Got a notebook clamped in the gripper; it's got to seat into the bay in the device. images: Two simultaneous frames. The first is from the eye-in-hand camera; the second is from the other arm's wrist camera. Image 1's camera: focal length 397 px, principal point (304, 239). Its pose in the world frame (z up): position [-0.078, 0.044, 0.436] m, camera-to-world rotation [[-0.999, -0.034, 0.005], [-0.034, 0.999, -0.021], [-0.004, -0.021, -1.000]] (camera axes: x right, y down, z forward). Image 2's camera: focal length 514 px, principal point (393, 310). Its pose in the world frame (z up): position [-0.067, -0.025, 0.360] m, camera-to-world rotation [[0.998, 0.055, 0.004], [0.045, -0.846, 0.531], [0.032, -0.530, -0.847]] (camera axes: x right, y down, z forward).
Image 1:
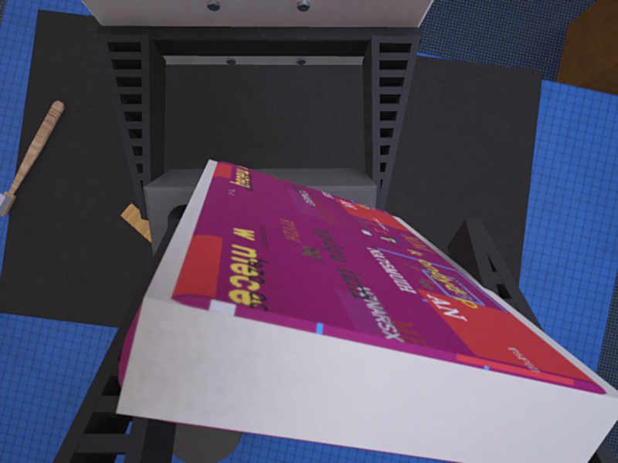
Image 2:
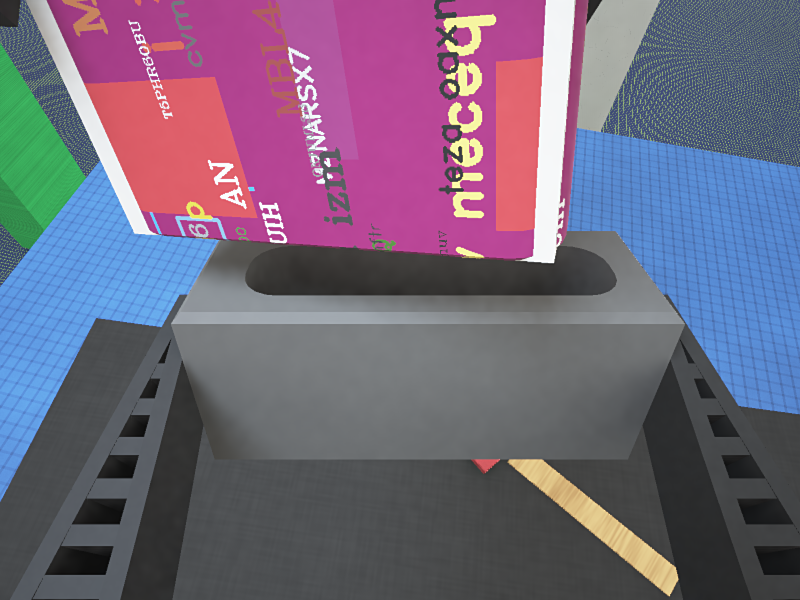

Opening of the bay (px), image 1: (259, 226)
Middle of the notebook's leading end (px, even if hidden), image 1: (301, 211)
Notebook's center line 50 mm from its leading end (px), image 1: (331, 270)
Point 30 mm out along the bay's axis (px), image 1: (252, 256)
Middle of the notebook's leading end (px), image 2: (337, 221)
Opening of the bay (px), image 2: (429, 268)
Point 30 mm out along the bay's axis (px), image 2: (437, 112)
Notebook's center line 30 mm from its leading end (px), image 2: (295, 12)
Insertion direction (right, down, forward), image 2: [0.00, 0.81, 0.59]
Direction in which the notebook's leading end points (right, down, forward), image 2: [0.12, 0.80, 0.59]
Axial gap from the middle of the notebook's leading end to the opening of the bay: 15.7 mm
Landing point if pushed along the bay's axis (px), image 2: (343, 300)
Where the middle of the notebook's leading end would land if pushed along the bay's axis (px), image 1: (300, 199)
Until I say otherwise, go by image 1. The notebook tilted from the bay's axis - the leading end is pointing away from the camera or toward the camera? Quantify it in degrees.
Away, 1°
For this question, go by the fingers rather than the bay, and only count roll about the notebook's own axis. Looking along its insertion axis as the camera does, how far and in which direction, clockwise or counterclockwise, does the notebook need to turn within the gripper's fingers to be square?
It needs to turn 19° counterclockwise in the fingers.
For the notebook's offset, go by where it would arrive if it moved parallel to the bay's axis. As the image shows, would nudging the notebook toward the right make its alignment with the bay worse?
Yes
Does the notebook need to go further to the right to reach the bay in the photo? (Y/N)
N
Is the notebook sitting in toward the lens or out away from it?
in
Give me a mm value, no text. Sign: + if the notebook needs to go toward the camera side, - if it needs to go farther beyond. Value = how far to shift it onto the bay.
-12.6
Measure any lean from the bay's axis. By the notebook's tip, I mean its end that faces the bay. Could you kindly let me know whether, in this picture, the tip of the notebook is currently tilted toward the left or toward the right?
The tip is tilted toward the left.
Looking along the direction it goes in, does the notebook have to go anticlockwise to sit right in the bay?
Yes
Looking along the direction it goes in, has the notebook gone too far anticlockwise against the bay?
No
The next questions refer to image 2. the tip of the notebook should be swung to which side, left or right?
left
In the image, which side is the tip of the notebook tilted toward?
Right
